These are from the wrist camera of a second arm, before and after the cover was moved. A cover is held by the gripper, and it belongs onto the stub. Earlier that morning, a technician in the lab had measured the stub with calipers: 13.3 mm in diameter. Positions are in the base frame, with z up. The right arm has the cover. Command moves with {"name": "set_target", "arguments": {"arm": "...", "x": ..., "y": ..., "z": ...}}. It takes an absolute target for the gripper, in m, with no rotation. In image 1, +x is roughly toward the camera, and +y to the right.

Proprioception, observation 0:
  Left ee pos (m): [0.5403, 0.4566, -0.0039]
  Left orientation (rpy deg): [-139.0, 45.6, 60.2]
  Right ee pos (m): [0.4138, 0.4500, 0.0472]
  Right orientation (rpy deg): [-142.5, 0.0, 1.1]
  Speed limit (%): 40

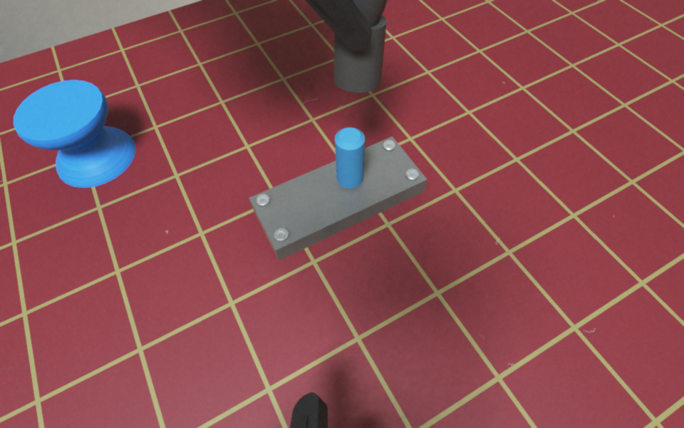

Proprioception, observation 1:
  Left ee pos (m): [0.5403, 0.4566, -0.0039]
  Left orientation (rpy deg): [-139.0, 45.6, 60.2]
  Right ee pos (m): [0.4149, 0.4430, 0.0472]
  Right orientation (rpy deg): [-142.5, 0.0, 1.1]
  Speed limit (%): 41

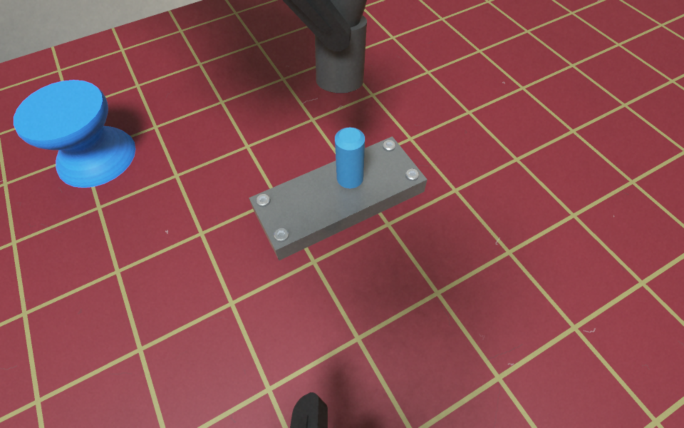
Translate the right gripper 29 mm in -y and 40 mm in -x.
{"name": "set_target", "arguments": {"arm": "right", "x": 0.3749, "y": 0.4140, "z": 0.0472}}

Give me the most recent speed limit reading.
41%
